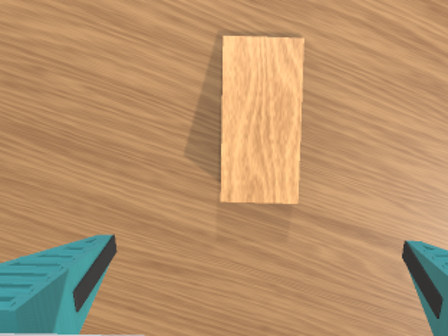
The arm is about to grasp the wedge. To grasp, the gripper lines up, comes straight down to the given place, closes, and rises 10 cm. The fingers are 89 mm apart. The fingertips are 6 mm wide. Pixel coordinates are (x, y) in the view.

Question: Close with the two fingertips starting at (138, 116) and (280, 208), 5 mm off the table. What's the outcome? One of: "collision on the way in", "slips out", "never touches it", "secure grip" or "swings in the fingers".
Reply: slips out
